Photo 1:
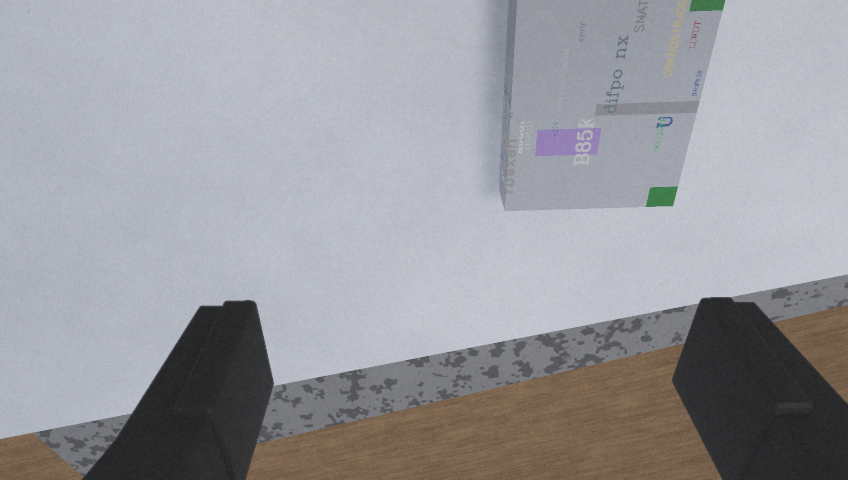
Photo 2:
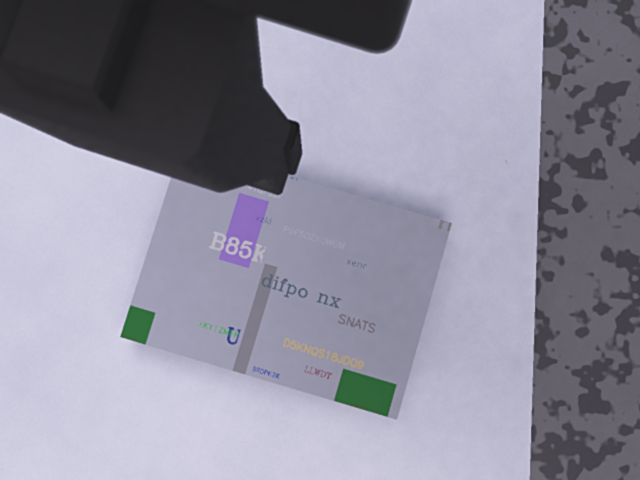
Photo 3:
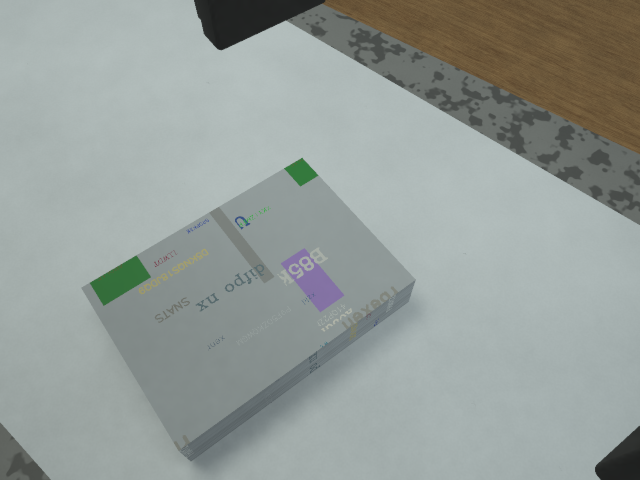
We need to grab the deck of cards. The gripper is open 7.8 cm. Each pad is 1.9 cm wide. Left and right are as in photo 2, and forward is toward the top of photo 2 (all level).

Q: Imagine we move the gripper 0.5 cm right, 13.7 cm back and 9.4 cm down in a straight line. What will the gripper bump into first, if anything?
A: Nothing
